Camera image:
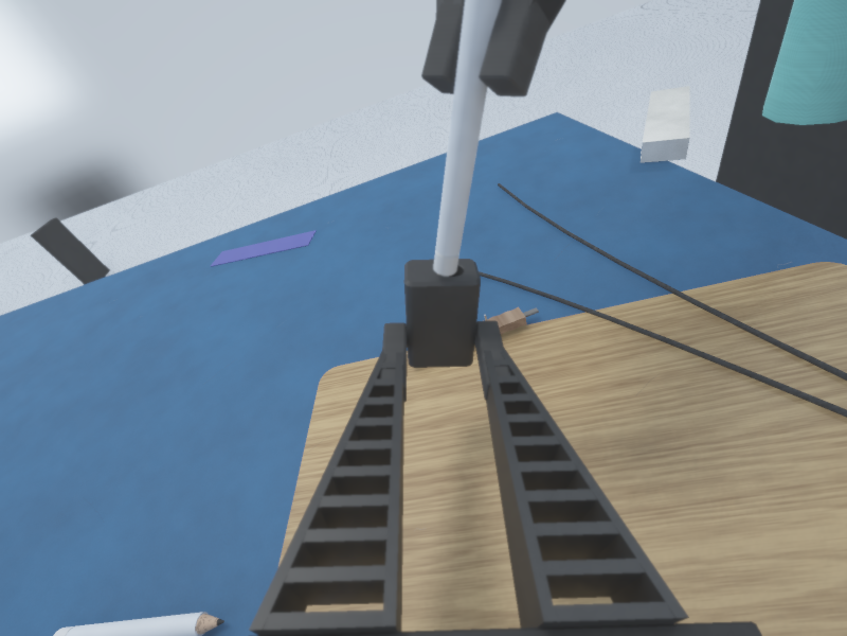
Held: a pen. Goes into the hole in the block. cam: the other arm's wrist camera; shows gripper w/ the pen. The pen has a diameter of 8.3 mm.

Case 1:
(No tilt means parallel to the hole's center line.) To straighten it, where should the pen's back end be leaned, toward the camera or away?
It should be leaned away from the camera.
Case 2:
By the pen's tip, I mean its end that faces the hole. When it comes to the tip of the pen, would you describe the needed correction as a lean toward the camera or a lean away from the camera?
Toward
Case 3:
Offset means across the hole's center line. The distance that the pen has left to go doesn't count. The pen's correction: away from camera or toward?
Away from the camera.
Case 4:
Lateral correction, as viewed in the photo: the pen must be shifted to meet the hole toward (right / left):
Right
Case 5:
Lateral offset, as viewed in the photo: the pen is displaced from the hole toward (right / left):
Left
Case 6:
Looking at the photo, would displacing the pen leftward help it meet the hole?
No
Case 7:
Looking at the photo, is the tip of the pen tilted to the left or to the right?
To the left.
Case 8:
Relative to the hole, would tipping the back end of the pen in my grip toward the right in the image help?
No
